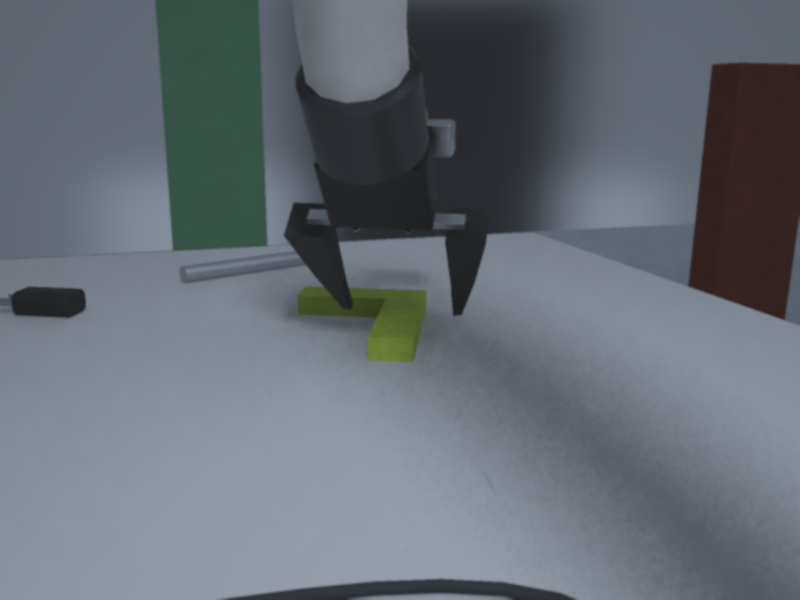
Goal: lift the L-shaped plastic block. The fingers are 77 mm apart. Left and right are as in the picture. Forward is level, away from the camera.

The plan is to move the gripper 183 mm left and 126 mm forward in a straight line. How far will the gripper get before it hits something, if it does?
About 27 mm
